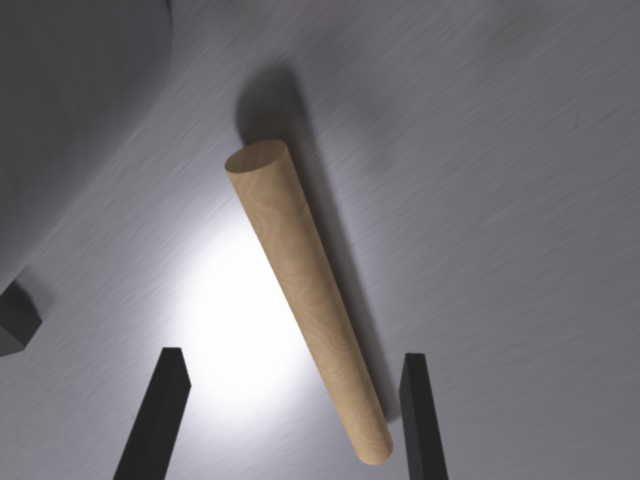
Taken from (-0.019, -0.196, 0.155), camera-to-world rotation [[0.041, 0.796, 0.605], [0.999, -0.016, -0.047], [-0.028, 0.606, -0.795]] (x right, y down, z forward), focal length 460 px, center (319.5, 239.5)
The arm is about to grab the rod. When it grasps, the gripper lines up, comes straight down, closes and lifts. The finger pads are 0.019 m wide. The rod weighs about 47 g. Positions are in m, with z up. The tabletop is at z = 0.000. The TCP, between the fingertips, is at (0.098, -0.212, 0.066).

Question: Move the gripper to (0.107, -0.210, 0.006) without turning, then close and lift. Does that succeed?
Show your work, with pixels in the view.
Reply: Open fingertips: (232, 263) and (388, 266)
Their height above the table: 0.006 m
Way in: clear.
The fingers overlap it by 0.016 m from their tips.
Width at the pads: 0.028 m
Once gripped, the pads press on it head-on.
Weight: about 47 g
Center of mass: (330, 338), 0.042 m horizontally from the middle of where it's gripped
The pads can hold that.
Answer: Yes

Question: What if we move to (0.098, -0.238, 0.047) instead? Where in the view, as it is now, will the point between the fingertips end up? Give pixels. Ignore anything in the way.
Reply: (221, 321)

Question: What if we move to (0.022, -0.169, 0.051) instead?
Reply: (459, 111)

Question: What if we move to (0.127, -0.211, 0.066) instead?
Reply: (302, 420)

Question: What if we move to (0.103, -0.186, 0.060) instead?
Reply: (377, 362)

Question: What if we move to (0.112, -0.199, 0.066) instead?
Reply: (337, 395)

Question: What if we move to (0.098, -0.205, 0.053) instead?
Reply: (316, 335)

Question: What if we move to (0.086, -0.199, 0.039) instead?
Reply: (334, 281)
